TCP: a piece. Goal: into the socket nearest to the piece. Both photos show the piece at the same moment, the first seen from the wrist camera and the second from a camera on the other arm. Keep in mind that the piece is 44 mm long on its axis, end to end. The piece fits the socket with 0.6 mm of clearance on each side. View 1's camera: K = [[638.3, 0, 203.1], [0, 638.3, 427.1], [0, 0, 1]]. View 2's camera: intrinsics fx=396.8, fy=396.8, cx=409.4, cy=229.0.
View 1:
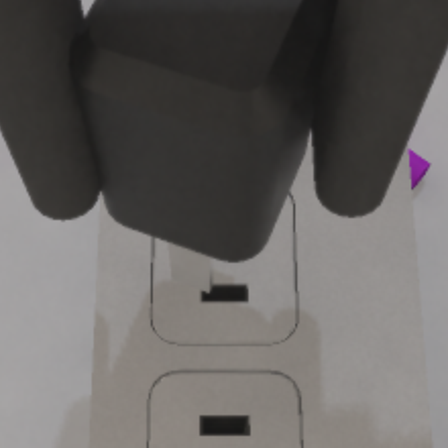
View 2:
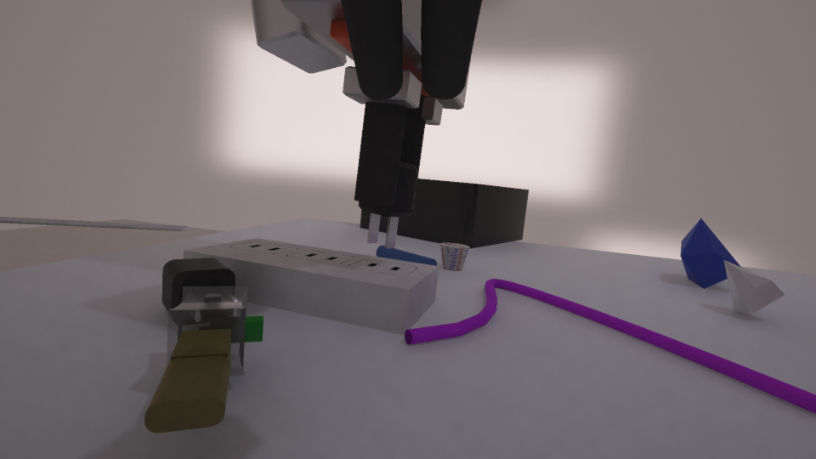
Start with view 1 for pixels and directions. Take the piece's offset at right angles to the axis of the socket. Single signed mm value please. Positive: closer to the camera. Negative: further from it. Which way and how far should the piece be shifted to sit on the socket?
-3.8
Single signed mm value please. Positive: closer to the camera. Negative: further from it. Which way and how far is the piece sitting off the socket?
3.8
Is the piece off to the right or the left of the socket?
It's off to the left.
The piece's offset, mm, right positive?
-2.8 mm
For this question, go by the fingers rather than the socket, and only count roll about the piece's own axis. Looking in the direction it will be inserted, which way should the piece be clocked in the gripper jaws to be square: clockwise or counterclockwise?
Counterclockwise
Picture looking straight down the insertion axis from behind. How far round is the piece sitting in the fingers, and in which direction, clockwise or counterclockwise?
22° clockwise
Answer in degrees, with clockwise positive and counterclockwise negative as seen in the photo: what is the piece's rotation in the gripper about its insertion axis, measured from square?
+22°
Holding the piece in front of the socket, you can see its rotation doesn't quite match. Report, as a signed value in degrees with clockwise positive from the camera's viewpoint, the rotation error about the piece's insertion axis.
+22 degrees
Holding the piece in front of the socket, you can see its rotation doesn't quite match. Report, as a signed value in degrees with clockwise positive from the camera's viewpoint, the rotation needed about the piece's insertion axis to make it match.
-22 degrees
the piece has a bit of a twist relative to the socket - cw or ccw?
cw
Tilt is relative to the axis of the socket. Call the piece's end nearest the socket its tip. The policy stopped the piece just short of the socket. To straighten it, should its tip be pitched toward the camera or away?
Its tip should be pitched away from the camera.
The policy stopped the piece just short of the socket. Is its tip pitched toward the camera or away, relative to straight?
Its tip is pitched toward the camera.
